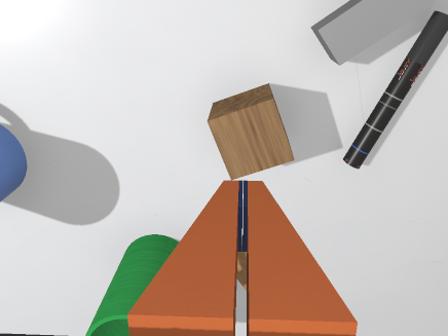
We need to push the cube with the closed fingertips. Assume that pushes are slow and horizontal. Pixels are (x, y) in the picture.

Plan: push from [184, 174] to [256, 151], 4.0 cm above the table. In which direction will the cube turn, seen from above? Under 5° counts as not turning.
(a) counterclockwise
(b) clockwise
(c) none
a
